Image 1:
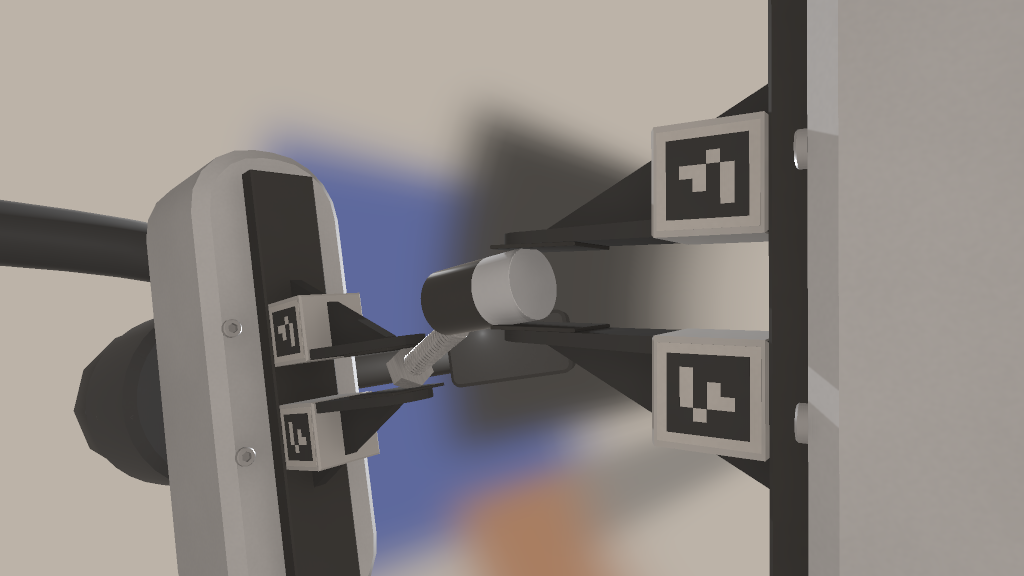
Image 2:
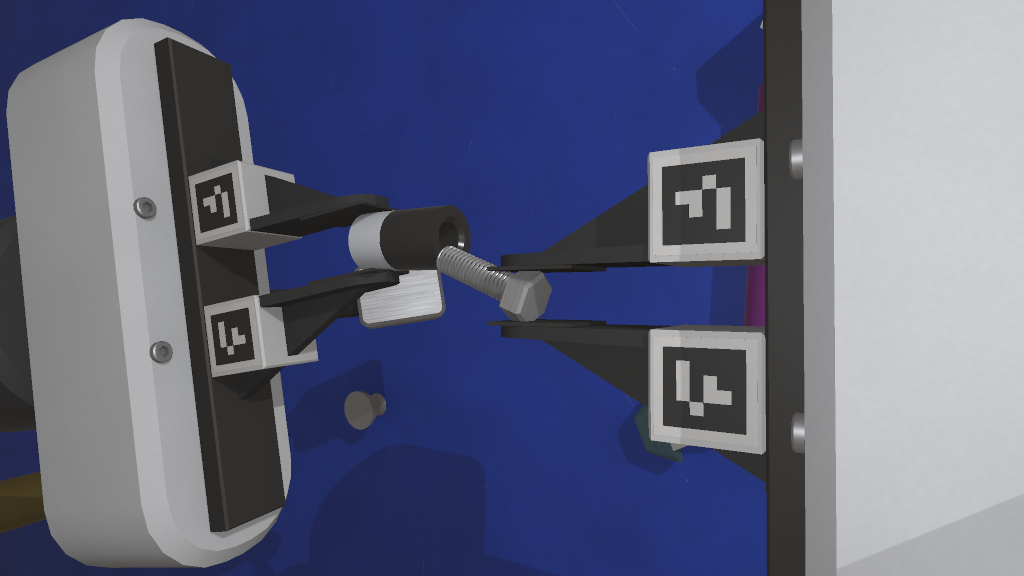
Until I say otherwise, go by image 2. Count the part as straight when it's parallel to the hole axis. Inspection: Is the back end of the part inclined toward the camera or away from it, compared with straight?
The back end is inclined 5° toward the camera.
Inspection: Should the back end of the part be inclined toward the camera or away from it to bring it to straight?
The back end should be inclined 5° away from the camera.
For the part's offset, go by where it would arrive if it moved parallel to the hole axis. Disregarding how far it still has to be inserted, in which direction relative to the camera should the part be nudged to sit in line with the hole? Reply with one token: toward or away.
away
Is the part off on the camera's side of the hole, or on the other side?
the camera's side
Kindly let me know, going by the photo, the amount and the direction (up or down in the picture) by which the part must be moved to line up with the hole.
Up, 4 mm
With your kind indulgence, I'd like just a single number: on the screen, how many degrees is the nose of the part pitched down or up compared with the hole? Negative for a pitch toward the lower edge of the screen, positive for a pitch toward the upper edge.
+21°
